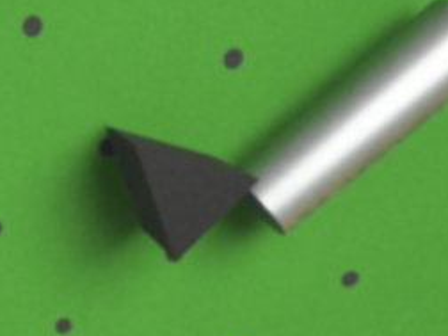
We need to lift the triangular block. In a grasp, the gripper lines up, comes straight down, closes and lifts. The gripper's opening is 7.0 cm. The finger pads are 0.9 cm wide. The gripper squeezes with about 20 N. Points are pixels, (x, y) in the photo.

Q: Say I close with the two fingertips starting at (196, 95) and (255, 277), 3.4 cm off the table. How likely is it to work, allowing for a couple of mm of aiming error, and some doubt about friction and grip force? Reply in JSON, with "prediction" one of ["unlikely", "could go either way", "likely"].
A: {"prediction": "could go either way"}
